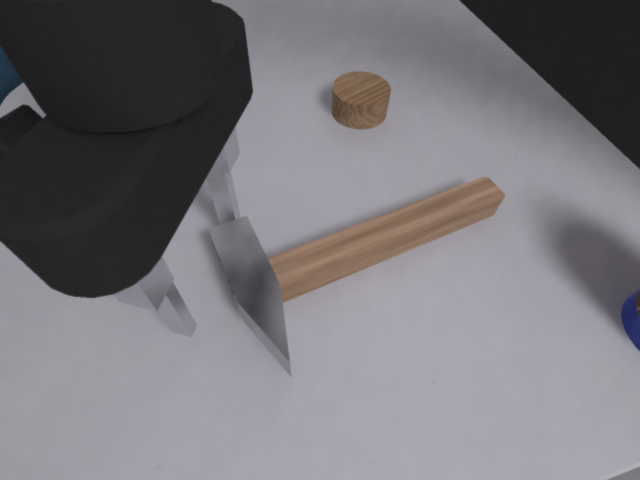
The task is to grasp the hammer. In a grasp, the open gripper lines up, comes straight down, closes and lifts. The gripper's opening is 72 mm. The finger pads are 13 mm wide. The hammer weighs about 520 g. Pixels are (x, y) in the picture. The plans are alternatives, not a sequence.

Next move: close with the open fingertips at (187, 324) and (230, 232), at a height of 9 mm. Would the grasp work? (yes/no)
no

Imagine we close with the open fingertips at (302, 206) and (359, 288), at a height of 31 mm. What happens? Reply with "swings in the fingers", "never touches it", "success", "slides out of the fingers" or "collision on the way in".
never touches it

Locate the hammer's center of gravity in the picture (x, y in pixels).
(267, 276)

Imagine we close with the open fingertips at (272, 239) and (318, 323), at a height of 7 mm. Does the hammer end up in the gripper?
Yes.
